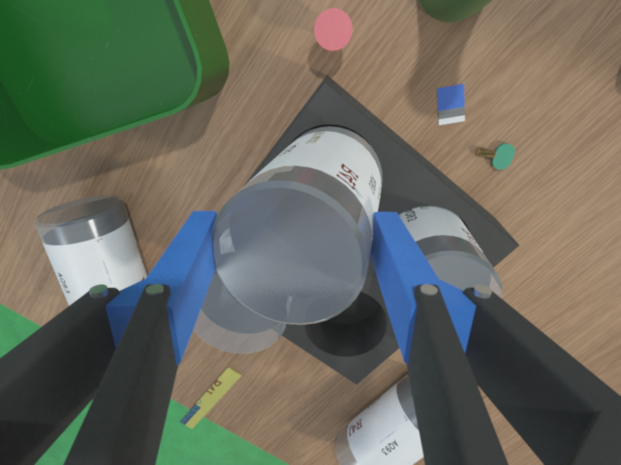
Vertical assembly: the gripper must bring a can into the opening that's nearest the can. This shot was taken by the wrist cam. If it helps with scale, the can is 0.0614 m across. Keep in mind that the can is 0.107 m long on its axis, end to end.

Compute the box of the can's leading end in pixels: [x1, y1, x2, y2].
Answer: [285, 129, 379, 220]
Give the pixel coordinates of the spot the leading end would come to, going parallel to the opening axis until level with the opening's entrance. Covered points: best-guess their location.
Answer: (331, 168)
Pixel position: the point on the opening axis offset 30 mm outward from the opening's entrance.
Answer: (328, 188)
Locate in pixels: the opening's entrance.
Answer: (329, 174)
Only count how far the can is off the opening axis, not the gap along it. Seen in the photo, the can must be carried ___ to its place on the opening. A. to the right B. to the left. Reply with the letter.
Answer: B
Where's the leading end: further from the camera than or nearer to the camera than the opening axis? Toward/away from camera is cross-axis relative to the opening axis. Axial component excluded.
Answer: nearer
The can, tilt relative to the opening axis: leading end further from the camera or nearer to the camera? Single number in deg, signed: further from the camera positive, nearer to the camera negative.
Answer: 0
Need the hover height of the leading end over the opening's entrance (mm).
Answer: 19.1 mm
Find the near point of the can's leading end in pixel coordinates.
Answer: (334, 129)
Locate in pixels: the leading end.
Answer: (331, 177)
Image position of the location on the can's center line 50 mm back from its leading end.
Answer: (314, 206)
